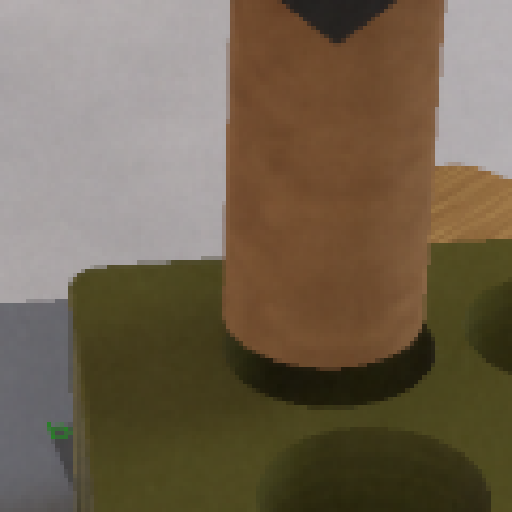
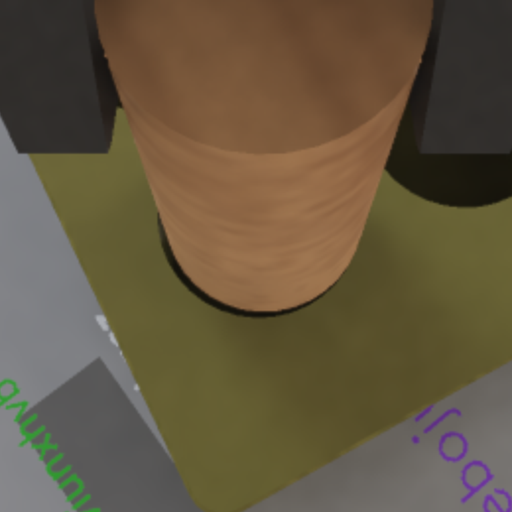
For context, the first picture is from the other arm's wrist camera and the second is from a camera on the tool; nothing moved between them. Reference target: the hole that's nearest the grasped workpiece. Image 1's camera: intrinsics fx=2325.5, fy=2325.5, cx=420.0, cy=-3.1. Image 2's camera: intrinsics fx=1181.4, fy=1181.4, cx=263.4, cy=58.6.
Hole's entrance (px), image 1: (329, 346)
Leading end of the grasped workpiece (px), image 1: (323, 311)
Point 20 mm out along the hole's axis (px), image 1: (334, 188)
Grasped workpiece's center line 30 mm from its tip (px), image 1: (335, 67)
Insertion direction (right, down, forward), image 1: [-0.04, 0.91, 0.42]
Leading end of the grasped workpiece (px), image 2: (263, 211)
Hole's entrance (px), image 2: (259, 215)
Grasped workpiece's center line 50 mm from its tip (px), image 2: (263, 45)
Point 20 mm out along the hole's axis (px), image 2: (259, 170)
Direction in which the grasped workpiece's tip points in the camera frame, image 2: [0.00, 0.36, 0.93]
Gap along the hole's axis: 5 mm
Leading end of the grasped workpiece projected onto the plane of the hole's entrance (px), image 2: (263, 221)
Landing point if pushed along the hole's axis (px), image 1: (322, 347)
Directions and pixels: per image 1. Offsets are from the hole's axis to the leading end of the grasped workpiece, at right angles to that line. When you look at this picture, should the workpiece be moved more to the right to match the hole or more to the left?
right
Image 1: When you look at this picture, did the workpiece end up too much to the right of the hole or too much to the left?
left
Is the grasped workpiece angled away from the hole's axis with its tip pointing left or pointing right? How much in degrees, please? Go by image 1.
Left, 1.0 deg
